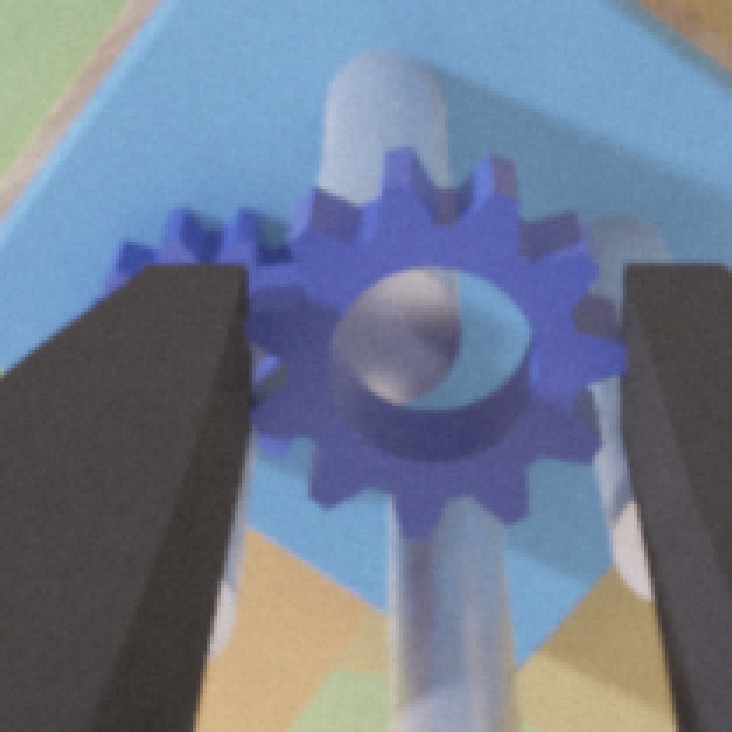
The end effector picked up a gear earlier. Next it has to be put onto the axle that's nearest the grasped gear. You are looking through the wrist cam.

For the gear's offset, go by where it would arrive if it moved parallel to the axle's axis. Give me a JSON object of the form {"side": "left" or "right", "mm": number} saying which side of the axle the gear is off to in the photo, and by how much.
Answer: {"side": "right", "mm": 3.9}
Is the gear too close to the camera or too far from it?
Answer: Too close
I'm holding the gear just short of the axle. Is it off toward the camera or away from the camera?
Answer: It's off toward the camera.
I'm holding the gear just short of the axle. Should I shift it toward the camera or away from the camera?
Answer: I should shift it away from the camera.
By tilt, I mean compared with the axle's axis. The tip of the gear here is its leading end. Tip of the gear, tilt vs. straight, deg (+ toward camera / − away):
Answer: -2.2°
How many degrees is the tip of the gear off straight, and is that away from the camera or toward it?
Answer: 2.2°, away from the camera
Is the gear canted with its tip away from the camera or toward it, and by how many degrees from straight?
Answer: Tip away from the camera, 2.2°
